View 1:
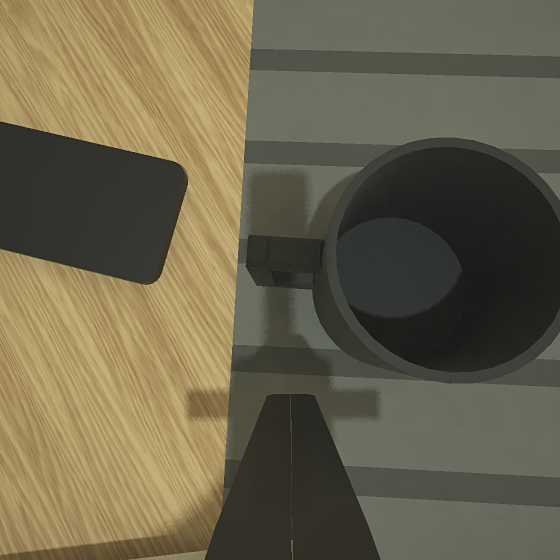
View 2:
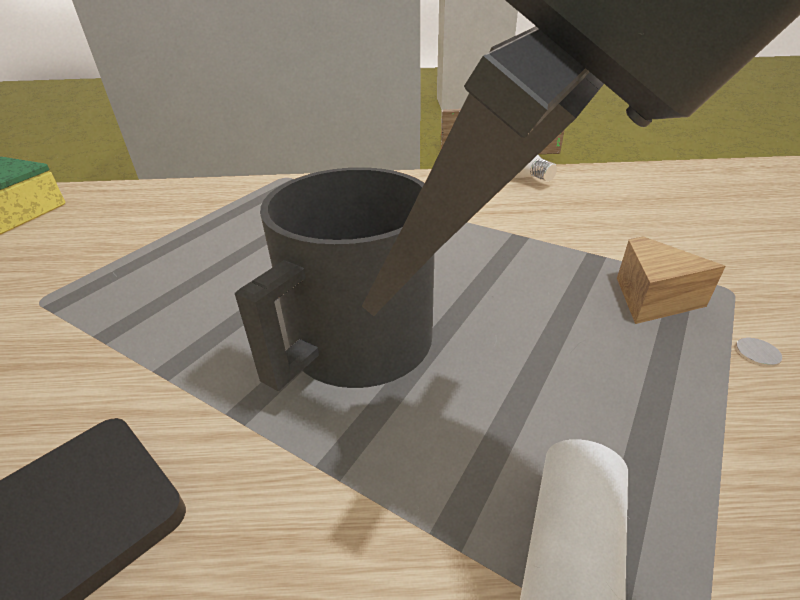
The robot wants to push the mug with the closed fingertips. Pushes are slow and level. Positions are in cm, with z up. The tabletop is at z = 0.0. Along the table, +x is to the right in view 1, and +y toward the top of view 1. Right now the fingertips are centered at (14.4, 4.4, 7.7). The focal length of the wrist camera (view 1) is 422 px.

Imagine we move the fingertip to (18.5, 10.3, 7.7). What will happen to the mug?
It slides, and turns clockwise by about 15° (seen from above).

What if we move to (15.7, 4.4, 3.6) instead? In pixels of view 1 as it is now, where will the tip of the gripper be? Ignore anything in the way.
(322, 387)

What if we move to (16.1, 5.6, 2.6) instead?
(327, 359)

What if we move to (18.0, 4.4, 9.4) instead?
(415, 407)

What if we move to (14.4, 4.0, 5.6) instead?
(290, 402)

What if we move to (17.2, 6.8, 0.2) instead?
(345, 332)

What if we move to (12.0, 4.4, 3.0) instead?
(238, 385)
